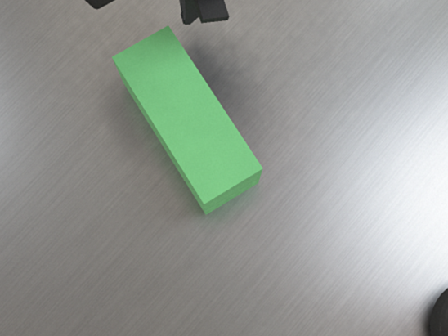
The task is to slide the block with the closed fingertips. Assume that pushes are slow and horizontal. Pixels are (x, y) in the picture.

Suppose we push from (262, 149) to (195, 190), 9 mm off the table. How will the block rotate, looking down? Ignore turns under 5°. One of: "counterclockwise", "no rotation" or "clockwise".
clockwise
